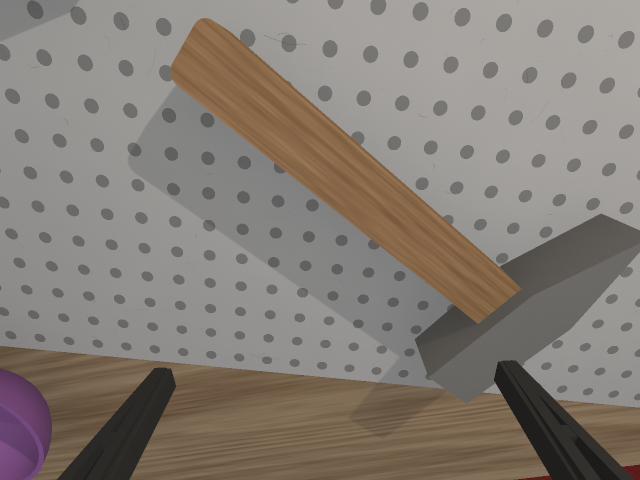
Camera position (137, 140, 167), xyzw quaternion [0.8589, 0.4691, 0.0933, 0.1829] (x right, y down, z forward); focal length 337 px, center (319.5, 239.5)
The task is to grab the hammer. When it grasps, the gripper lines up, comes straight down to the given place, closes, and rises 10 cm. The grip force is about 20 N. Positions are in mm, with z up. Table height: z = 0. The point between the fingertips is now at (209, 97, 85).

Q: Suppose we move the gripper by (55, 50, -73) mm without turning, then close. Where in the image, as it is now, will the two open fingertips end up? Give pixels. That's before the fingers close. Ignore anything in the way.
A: (364, 300) and (558, 295)

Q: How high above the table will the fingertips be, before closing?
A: 11 mm

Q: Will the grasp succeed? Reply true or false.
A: false
